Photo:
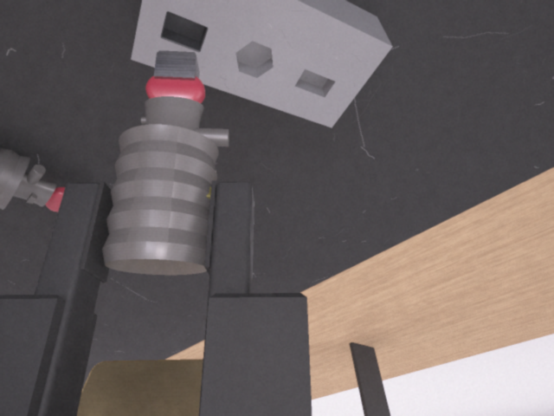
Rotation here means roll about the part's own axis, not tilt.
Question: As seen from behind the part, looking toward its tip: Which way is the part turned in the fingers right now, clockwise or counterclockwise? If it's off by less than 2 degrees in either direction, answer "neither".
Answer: clockwise
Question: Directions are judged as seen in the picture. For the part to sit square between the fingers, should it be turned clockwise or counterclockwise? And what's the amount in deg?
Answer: counterclockwise, 4 degrees
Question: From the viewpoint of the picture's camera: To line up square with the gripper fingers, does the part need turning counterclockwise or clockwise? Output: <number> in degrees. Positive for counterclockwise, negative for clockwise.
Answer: 4
